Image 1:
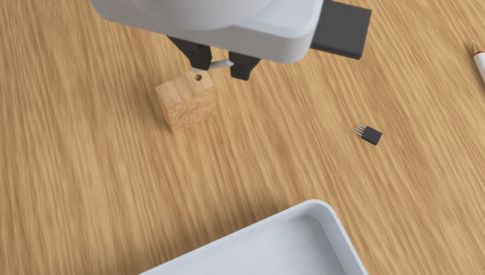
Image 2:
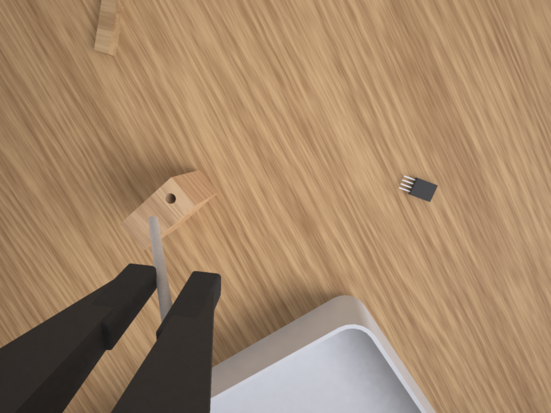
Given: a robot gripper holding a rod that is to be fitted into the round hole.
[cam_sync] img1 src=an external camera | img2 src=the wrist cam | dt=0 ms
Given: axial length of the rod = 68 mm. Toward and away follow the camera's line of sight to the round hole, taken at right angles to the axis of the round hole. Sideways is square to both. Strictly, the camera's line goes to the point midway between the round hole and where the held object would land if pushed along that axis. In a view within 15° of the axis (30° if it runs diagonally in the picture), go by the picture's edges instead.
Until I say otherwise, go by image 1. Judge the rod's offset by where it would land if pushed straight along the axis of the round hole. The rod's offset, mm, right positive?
-2 mm
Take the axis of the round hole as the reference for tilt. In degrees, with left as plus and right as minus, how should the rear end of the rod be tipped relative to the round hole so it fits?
+17°
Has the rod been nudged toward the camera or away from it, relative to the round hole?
Toward it
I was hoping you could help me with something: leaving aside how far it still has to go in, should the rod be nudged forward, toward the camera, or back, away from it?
back
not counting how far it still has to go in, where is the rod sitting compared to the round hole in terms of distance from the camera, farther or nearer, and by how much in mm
nearer, 6 mm
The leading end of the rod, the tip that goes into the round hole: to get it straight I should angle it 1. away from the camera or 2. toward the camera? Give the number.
2
